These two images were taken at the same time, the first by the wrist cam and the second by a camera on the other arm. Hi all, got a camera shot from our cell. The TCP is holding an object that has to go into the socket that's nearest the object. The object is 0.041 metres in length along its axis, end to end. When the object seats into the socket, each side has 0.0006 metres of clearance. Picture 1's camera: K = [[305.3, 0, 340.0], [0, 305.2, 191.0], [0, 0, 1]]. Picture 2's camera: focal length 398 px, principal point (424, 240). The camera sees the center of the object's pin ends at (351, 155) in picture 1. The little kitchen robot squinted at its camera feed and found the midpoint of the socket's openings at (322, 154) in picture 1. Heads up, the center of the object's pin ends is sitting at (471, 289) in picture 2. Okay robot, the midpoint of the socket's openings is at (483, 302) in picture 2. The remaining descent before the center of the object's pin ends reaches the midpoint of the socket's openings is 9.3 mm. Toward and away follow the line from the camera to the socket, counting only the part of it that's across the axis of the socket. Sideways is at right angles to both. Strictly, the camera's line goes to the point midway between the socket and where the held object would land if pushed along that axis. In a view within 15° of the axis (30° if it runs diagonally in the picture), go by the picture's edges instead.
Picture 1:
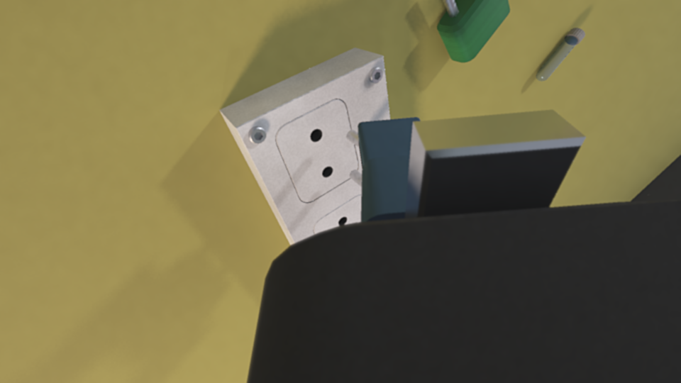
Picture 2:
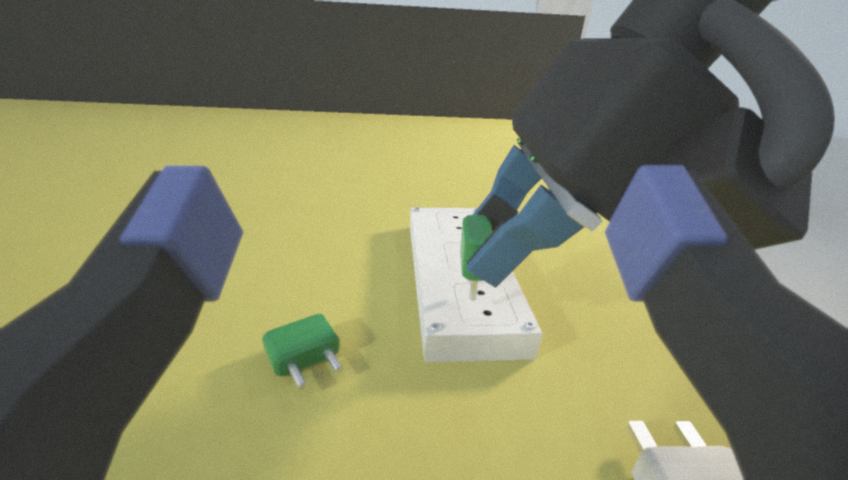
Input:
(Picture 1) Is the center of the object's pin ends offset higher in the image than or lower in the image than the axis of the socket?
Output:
higher
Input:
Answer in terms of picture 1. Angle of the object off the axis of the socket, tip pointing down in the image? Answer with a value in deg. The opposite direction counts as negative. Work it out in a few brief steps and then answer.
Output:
Tip at (351, 155)
10 mm back along its center line: (366, 166)
If it were straight, that would be at (366, 165)
The difference has a component of 0.3 px down in the image
At about 2.63 px/mm, that's 0.3 / 2.63 = 0.1 mm
Its back end leans asin(0.1 / 10) = 1° that way, so its tip points up in the image
Final answer: -1
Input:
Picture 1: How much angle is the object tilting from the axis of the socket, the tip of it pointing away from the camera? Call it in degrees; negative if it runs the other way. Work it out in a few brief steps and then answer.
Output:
If it were straight, the object would be seen about 44° from end-on
It's seen about 47° from end-on
Its back end leans 47 - 44 = 3° farther from the camera, so its tip points closer to the camera
Final answer: -3
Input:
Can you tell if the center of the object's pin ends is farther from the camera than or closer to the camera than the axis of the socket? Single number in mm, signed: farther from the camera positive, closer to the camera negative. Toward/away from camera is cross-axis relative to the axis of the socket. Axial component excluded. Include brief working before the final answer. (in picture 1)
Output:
Picture 1: tip at (351, 155), socket at (322, 154)
Picture 2: tip at (471, 289), socket at (483, 302)
Let g be the gap along the axis, d the offset away from picture 1's camera, and s the offset downward in picture 1
s ≈ -7.1 mm
In picture 1 it looks 9.3 mm out along the axis: 0.64 g + 0.77 d + 0.03 s = 9.3
In picture 2 it looks -8.3 mm across the axis (right is positive): -0.74 d + 0.67 s = -8.3
Solving: g = 9.1 mm, d = 4.8 mm
Final answer: 4.8
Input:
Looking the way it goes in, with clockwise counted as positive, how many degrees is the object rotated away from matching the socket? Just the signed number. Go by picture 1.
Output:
+7
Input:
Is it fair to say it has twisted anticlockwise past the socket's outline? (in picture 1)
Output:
No
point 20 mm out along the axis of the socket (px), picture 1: (349, 176)
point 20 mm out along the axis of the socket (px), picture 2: (488, 274)
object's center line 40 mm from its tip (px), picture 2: (477, 227)
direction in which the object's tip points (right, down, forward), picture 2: [-0.03, 0.89, 0.45]
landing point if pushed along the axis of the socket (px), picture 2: (469, 302)
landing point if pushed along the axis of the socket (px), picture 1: (339, 146)
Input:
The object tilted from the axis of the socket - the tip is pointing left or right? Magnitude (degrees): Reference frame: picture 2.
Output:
right, 1°
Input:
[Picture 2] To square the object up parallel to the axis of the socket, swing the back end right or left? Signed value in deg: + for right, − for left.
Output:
1
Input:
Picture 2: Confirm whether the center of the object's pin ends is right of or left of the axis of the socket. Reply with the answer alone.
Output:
left
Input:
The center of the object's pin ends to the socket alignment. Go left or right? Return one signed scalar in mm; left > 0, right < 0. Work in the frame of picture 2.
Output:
-8.3
